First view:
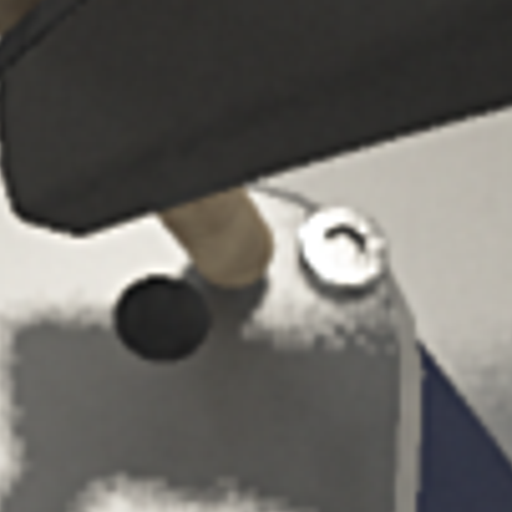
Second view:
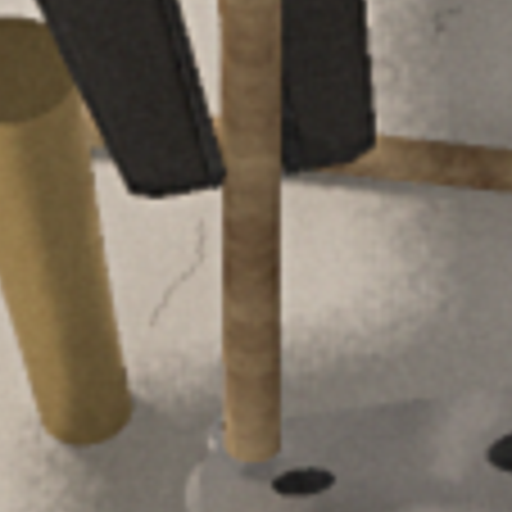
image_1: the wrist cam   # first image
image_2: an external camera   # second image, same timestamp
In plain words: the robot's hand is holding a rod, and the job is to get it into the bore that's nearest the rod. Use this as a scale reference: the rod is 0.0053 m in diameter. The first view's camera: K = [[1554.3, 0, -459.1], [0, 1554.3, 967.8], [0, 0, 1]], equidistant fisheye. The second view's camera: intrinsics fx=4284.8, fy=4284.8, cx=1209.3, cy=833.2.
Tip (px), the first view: (233, 246)
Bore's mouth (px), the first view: (161, 317)
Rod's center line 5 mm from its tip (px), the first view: (212, 218)
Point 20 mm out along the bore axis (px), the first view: (151, 163)
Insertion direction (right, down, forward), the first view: [0.39, 0.00, 0.92]
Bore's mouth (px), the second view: (303, 482)
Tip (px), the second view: (252, 444)
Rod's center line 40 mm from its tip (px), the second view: (250, 99)
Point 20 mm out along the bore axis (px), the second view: (272, 290)
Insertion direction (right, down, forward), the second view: [0.04, 0.85, 0.52]
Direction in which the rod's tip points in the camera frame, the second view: [-0.15, 0.71, 0.69]
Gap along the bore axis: 3 mm
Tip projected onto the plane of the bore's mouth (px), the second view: (256, 469)
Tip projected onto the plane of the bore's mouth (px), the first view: (232, 264)
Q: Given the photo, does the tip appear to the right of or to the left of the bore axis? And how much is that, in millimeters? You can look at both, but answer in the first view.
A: Right, 4 mm
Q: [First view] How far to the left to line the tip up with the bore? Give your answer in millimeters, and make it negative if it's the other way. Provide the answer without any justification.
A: +4
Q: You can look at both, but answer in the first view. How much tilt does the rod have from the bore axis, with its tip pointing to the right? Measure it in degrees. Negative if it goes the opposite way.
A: +15
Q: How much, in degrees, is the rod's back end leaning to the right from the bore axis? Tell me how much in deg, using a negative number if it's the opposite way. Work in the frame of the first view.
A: -15
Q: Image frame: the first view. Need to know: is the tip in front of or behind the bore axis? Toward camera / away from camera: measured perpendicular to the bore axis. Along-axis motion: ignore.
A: Behind
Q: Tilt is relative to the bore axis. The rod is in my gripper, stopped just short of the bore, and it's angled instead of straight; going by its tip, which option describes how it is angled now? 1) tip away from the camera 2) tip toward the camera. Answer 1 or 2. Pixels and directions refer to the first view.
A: 1
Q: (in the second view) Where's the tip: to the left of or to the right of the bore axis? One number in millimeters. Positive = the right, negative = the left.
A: -4
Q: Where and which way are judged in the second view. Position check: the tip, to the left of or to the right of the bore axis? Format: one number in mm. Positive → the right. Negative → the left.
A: -4
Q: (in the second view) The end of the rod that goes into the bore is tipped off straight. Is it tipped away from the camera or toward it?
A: away
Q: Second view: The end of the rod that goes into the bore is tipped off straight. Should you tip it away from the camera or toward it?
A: toward
